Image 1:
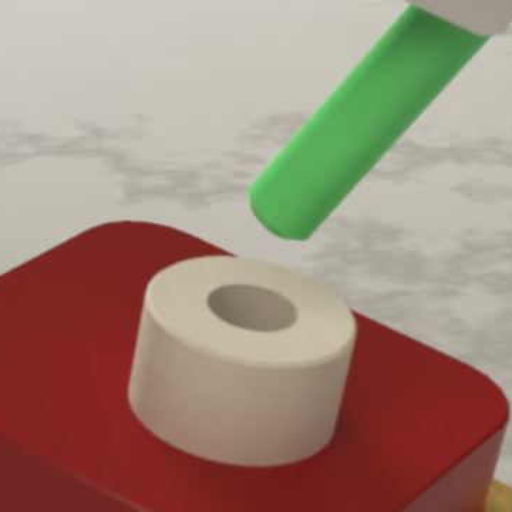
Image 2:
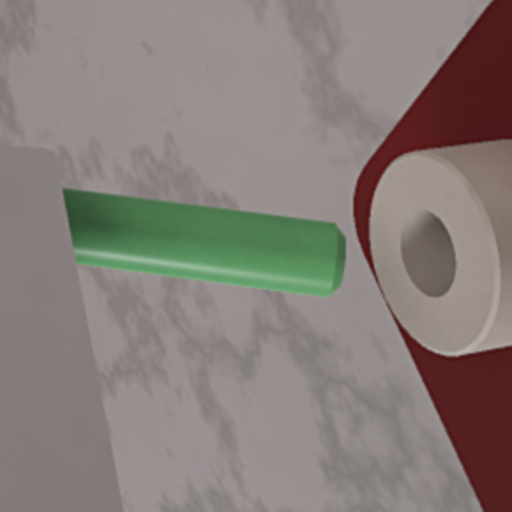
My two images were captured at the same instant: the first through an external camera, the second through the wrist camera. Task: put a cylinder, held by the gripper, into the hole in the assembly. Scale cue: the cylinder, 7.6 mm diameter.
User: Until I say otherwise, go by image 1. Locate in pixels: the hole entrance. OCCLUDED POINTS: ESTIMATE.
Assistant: (252, 307)
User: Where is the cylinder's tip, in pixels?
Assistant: (272, 219)
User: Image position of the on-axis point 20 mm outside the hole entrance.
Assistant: (289, 126)
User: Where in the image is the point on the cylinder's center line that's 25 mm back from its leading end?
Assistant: (438, 34)
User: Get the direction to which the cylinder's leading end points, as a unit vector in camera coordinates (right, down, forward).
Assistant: [-0.64, 0.65, 0.41]
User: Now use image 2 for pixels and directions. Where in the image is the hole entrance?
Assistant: (427, 253)
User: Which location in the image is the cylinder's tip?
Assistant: (341, 261)
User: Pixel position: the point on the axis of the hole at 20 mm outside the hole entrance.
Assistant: (256, 280)
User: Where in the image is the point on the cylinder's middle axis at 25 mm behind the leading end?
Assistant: (95, 228)
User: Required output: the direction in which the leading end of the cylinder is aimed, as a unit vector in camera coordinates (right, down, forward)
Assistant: [0.99, 0.12, -0.12]
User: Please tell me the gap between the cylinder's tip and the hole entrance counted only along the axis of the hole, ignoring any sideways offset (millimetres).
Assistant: 10 mm
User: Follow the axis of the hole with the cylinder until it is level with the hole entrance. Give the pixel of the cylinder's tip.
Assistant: (427, 247)
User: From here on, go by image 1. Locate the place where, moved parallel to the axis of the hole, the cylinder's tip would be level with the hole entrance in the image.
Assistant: (253, 310)
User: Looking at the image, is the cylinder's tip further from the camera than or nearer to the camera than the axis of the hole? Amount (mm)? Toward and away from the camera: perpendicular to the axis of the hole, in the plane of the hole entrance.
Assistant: Nearer, 1 mm
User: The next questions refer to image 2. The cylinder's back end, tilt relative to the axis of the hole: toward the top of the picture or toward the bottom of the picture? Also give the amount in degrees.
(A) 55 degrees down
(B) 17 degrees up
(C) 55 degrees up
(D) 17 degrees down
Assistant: B
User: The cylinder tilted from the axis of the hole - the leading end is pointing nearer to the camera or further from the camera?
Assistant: Nearer
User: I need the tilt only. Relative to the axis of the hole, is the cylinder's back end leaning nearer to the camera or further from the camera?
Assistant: Further
